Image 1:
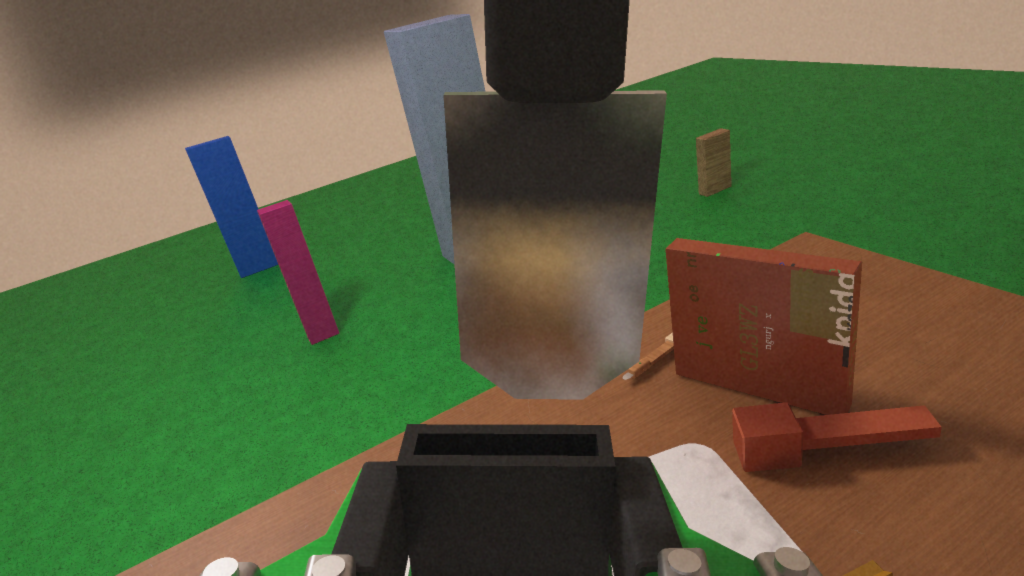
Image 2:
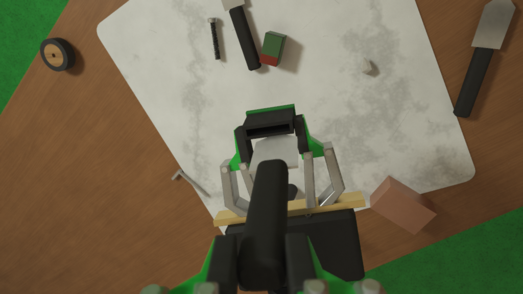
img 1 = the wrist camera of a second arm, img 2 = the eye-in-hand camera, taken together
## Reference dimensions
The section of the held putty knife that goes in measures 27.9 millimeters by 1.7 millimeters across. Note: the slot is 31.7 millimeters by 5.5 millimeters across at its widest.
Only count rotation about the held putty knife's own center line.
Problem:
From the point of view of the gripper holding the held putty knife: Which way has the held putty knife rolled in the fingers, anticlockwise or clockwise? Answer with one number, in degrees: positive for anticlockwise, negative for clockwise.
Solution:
+9
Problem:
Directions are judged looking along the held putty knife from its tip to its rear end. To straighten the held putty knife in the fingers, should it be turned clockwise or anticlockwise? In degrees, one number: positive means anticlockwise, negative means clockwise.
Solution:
+9
